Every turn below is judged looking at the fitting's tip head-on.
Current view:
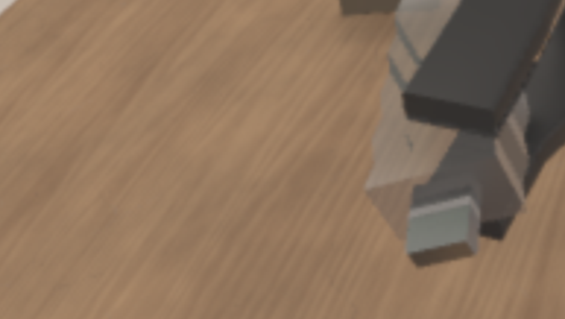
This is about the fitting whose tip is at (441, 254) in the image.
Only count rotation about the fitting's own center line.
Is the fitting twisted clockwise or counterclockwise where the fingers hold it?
counterclockwise
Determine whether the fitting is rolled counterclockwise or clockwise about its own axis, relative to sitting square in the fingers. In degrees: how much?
counterclockwise, 18°
